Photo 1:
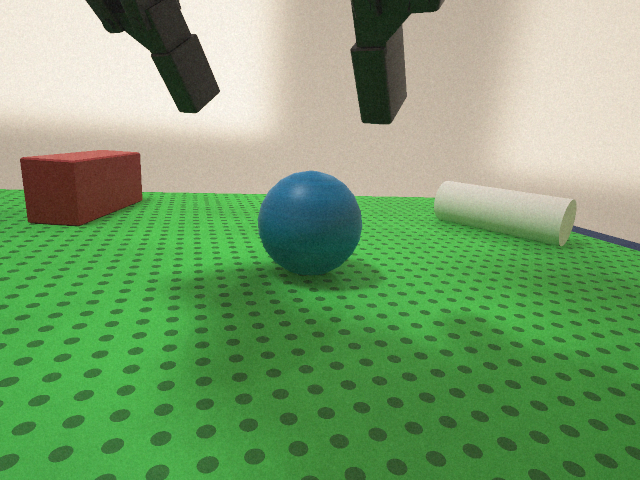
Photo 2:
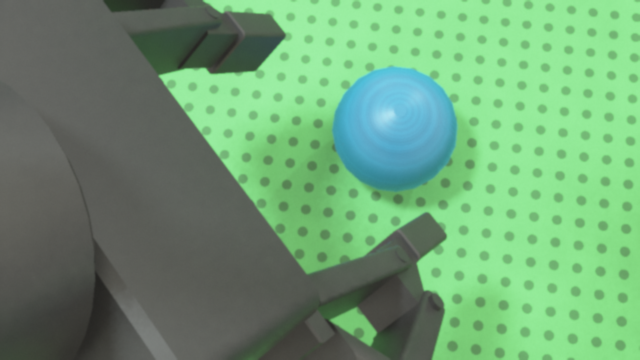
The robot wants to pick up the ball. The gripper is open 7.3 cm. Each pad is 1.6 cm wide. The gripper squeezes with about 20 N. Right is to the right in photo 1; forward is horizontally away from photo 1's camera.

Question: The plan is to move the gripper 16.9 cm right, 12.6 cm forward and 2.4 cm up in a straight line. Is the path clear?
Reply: Yes.
